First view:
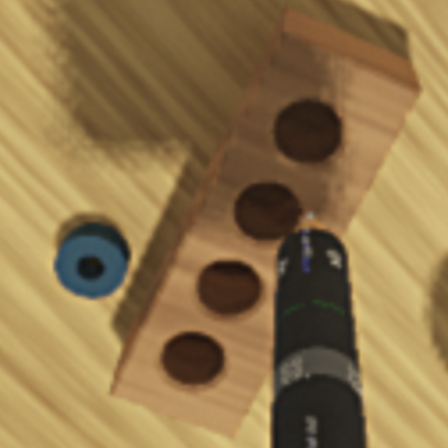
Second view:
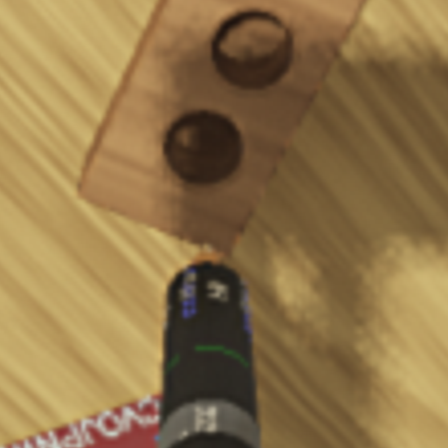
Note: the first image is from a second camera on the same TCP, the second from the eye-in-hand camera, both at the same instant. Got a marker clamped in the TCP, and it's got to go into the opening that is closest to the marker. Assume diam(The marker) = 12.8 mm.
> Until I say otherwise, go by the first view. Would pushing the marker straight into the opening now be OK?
Yes. It's lined up and straight, so guide it straight in.
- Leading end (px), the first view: (310, 216)
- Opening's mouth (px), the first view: (308, 134)
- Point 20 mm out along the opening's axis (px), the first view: (309, 169)
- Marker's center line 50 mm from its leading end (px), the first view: (316, 373)
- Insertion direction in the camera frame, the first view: [-0.03, -0.35, 0.94]
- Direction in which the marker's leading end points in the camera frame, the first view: [-0.04, -0.36, 0.93]
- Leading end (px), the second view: (206, 248)
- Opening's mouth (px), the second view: (203, 151)
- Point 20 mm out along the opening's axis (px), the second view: (204, 192)
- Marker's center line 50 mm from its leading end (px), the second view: (209, 430)
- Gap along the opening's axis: 42.6 mm
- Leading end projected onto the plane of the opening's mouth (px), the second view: (203, 151)
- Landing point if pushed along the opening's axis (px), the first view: (308, 134)
